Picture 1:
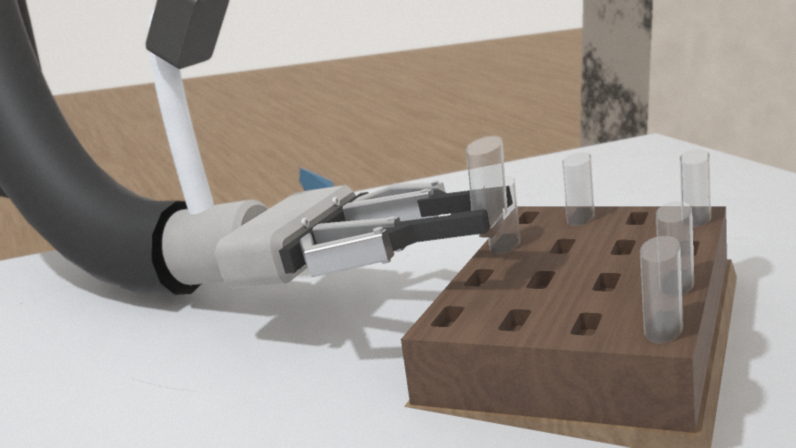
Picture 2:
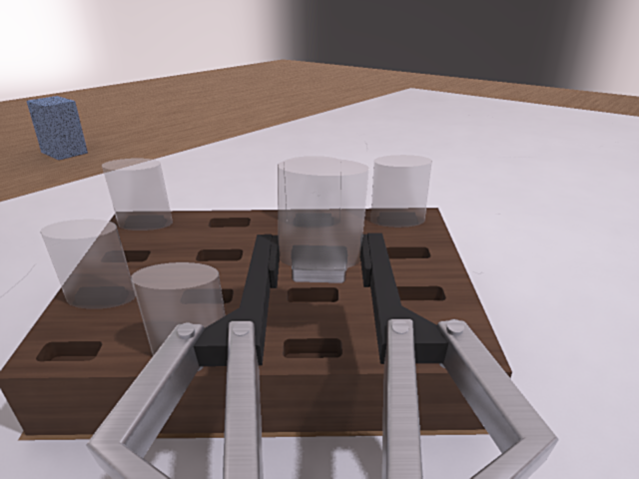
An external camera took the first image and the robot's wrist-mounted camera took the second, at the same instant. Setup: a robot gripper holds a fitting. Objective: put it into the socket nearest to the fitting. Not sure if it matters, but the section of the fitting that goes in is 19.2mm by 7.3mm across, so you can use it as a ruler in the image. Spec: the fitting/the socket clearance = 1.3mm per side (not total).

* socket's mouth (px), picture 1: [479, 277]
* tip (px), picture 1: [491, 230]
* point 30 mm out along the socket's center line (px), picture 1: [472, 219]
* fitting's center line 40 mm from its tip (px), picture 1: [484, 149]
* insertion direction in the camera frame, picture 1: [0.13, 0.94, 0.30]
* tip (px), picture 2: [318, 276]
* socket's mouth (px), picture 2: [312, 348]
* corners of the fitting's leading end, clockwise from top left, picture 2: [293, 270], [343, 272], [344, 283], [292, 281]
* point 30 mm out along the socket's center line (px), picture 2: [310, 284]
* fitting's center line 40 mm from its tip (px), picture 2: [323, 172]
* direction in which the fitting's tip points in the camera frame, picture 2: [-0.04, 0.86, 0.50]
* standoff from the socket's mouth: 26 mm
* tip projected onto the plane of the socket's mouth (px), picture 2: [319, 329]
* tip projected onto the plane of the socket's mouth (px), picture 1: [496, 280]

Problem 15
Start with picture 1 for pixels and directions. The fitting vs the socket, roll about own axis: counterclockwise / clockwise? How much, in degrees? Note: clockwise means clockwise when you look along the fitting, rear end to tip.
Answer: 0°

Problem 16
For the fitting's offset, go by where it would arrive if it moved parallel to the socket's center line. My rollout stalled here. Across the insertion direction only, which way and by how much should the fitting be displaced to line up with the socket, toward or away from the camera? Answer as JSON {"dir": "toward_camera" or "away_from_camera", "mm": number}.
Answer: {"dir": "away_from_camera", "mm": 6}

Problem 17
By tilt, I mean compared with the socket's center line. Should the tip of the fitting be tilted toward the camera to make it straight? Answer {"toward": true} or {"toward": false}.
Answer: {"toward": true}

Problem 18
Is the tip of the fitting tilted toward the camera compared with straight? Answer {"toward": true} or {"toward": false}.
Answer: {"toward": false}

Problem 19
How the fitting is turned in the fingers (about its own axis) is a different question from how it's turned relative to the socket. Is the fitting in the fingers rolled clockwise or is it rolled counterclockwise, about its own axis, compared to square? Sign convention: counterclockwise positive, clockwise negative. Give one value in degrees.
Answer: 0
